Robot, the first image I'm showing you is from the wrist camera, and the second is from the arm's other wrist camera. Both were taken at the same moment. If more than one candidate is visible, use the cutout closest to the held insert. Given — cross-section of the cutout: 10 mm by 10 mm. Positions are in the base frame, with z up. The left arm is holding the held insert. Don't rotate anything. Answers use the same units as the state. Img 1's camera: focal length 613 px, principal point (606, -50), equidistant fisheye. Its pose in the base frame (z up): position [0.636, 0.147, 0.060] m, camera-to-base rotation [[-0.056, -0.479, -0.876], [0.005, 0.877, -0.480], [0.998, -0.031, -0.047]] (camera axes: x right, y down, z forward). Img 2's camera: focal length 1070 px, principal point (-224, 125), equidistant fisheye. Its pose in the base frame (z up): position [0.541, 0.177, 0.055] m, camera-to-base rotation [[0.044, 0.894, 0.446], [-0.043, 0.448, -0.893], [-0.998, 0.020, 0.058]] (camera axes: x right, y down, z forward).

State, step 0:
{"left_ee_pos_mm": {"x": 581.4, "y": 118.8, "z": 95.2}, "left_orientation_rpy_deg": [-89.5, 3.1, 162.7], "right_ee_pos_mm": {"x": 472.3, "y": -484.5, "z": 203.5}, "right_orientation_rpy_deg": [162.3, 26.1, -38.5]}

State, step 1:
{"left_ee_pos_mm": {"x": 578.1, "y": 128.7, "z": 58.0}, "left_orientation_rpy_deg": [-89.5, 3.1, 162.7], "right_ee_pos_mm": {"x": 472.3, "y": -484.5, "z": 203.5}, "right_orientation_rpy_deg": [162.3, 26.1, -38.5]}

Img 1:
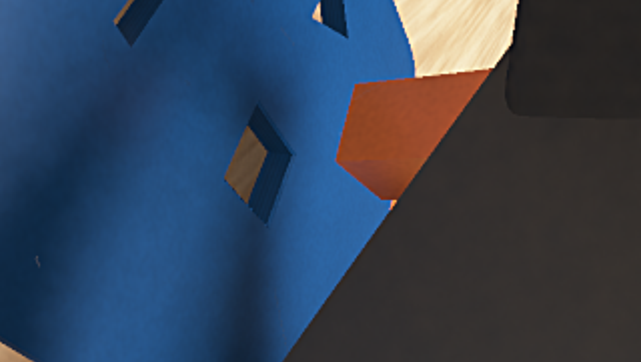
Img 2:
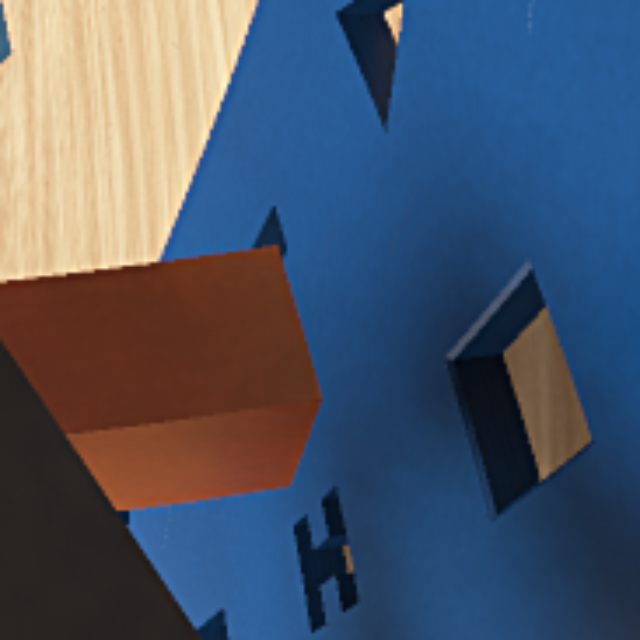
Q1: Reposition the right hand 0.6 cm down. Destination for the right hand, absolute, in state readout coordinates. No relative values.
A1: {"x": 472.3, "y": -484.5, "z": 197.5}
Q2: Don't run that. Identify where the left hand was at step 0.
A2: {"x": 581.4, "y": 118.8, "z": 95.2}
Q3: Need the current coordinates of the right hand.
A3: {"x": 472.3, "y": -484.5, "z": 203.5}
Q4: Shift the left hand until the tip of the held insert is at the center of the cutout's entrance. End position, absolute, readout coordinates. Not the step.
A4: {"x": 578.5, "y": 132.5, "z": 45.1}
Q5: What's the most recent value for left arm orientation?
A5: [-89.5, 3.1, 162.7]
